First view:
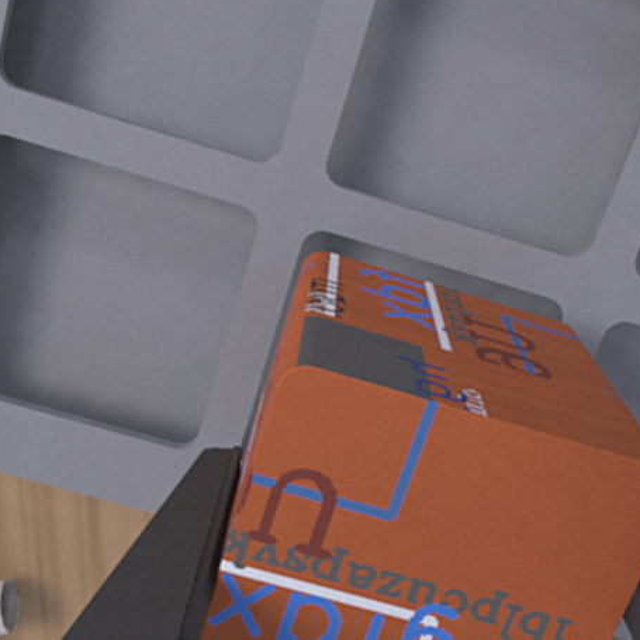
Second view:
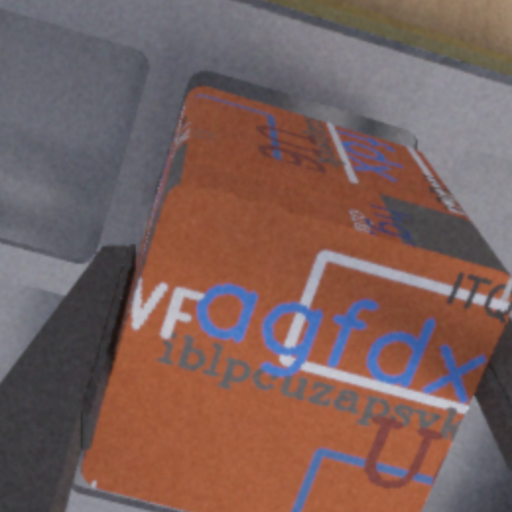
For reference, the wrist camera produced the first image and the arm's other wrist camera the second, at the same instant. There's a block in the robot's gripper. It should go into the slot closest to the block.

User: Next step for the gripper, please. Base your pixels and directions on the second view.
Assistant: It's lined up and straight, so guide it straight in.

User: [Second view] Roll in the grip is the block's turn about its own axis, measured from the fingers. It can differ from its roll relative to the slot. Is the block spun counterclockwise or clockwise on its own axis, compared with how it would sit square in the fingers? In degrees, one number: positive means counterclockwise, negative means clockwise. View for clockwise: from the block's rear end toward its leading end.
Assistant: -14
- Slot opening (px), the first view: (397, 386)
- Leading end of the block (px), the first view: (401, 413)
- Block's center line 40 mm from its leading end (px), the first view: (422, 589)
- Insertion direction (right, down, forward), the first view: [0.00, -0.27, 0.96]
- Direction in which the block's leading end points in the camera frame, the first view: [0.00, -0.28, 0.96]
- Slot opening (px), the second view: (272, 207)
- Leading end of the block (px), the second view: (273, 229)
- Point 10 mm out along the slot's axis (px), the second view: (275, 233)
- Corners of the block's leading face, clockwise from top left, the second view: (191, 81), (431, 153), (347, 363), (123, 301)
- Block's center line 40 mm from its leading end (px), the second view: (292, 382)
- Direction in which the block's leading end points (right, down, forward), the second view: [-0.01, -0.24, 0.97]
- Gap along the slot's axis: 9 mm
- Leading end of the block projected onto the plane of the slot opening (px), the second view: (270, 207)
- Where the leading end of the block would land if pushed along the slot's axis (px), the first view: (398, 387)
